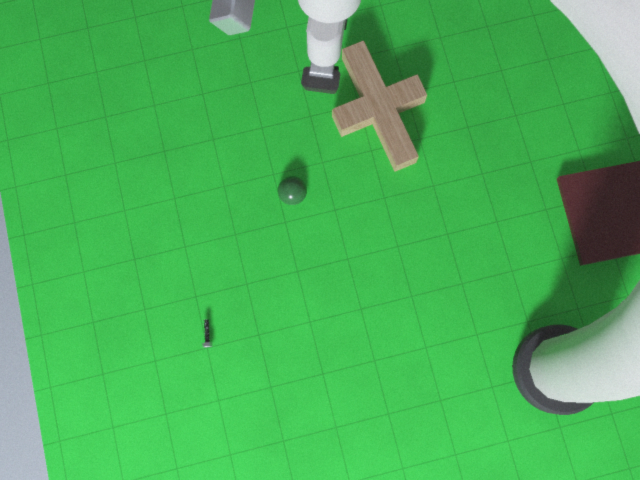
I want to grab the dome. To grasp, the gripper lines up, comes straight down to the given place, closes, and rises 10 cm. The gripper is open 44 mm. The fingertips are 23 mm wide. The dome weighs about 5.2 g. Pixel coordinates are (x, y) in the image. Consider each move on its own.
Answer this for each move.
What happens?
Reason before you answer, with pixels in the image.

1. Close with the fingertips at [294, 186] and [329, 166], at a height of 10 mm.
Way in: a finger hits the dome at [292, 186].
Answer: A finger hits the dome on the way in.

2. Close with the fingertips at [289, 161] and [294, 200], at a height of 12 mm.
Way in: clear.
The fingers overlap it by 4 mm from their tips.
They meet a corner or a slope.
That's too steep for friction to hold.
Answer: It slips out of the fingers as they lift.
